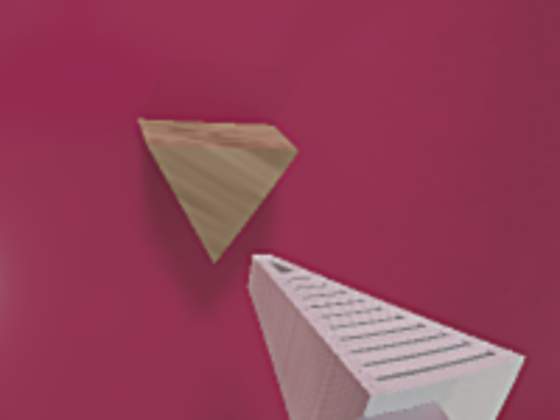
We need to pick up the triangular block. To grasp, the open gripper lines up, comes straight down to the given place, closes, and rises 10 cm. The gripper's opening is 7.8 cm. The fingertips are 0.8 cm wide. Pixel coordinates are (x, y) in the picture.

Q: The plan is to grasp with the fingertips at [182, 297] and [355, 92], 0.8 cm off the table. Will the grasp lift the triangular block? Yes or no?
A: No
